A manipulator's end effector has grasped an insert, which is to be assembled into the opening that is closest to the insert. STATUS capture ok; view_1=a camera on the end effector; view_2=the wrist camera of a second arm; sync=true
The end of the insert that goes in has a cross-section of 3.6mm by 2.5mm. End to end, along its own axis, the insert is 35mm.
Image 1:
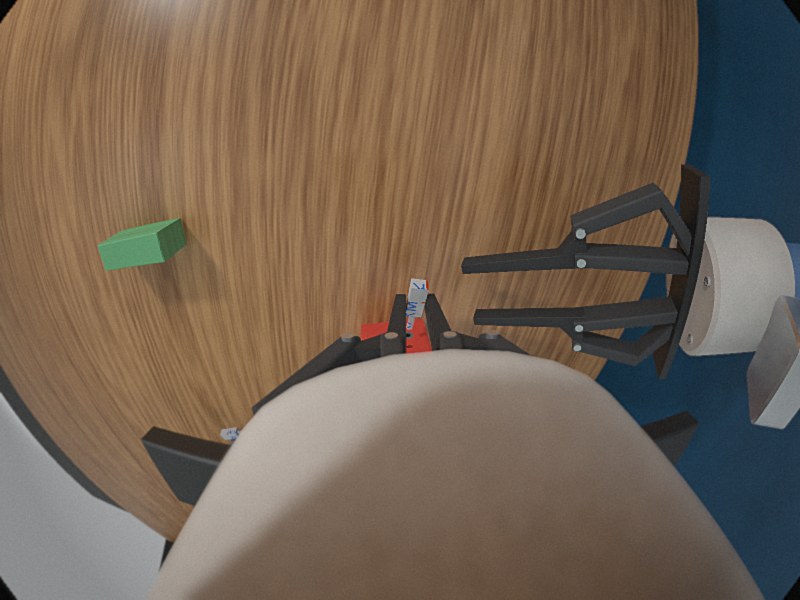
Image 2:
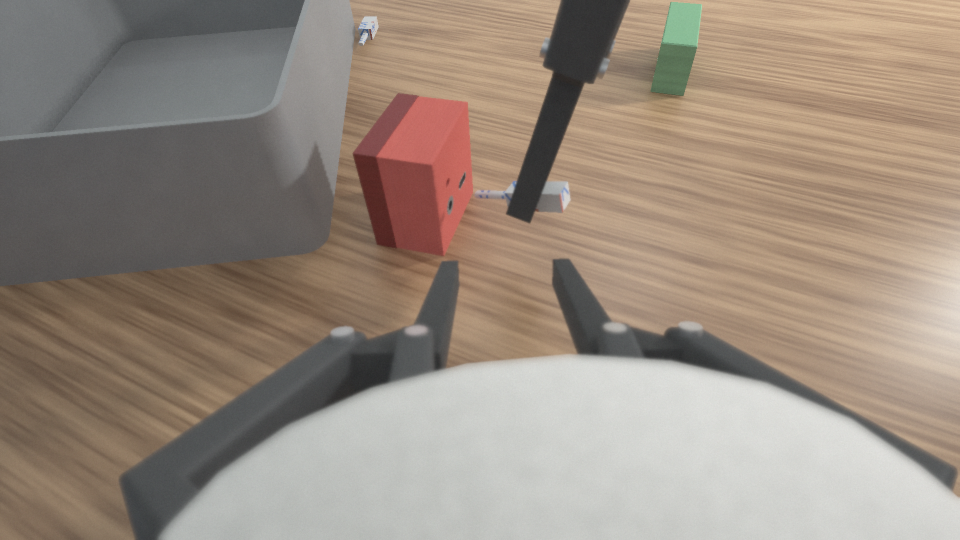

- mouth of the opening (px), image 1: (409, 346)
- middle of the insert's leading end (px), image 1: (409, 328)
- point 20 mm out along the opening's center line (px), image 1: (409, 318)
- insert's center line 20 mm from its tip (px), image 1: (415, 304)
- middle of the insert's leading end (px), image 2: (476, 194)
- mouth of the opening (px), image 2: (447, 183)
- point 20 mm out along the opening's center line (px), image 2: (499, 190)
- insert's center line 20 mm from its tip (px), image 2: (525, 195)
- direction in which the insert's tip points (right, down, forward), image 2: [-0.87, -0.10, 0.48]
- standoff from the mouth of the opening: 11.0 mm
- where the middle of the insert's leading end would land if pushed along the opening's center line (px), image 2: (448, 190)
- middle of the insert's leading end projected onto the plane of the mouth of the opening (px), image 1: (409, 342)
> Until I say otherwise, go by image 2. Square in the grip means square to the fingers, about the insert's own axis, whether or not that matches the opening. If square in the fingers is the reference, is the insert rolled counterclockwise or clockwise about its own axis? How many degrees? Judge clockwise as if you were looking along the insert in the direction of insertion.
Unclear from this view: somewhere between 38° clockwise and 4° counterclockwise. A closer look or another angle would help.
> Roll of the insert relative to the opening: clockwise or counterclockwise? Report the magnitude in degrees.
Hard to tell from this view: somewhere between 37° clockwise and 6° counterclockwise. I'd look again from closer, or from another side.
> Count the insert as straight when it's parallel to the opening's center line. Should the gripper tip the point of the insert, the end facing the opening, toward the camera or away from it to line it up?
Toward the camera
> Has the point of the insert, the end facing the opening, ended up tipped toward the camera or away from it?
Away from it
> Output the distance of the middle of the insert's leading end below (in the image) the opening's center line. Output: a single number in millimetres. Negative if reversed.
2.5
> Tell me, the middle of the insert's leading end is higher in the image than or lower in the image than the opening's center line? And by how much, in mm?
lower, 2.5 mm
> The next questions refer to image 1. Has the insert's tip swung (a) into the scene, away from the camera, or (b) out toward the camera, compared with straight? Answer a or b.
a
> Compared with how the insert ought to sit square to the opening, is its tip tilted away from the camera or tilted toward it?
Away from the camera
